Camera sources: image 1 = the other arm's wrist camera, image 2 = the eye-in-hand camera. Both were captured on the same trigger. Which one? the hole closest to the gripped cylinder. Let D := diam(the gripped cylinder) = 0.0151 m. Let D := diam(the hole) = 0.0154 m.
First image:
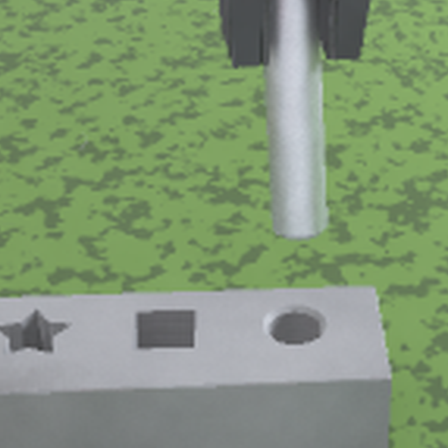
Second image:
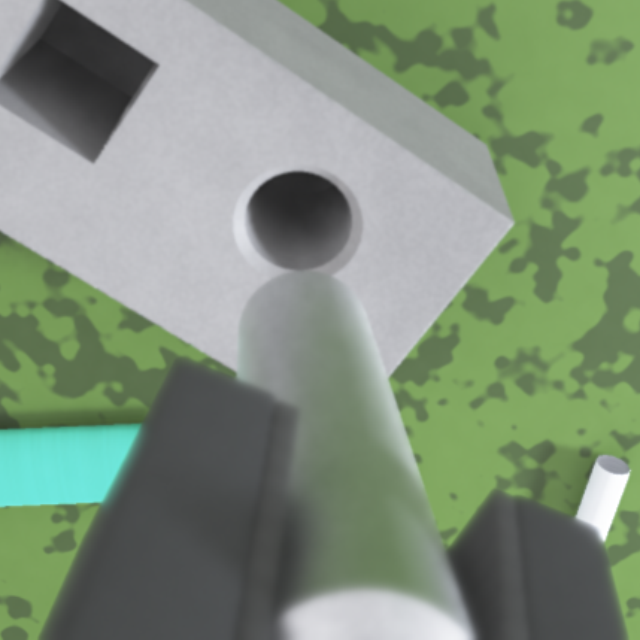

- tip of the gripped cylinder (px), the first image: x=300, y=232
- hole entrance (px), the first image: x=294, y=324
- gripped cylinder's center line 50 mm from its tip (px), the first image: x=291, y=54
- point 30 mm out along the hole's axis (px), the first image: x=294, y=237
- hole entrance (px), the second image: x=298, y=225
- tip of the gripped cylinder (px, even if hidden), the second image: x=303, y=328
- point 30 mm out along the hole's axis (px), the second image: x=289, y=323
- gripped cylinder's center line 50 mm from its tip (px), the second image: x=332, y=528
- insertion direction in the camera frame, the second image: [-0.02, -0.37, 0.93]
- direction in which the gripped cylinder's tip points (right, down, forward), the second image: [-0.09, -0.20, 0.97]
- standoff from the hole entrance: 31.1 mm
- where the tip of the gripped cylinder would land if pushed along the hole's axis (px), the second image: x=309, y=227
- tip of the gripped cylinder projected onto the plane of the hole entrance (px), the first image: x=299, y=322
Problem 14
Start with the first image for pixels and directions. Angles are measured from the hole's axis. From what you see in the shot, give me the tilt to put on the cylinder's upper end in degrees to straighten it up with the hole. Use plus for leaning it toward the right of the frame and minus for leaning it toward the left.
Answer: 3°
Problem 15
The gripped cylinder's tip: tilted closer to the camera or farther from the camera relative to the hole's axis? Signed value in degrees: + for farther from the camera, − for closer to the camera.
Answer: -11
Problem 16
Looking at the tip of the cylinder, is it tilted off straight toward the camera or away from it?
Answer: Toward
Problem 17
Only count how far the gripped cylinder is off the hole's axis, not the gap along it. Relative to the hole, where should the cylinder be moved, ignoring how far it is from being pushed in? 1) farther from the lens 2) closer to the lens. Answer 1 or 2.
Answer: 2
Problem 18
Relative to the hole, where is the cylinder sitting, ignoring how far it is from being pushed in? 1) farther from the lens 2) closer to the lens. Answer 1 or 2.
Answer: 1
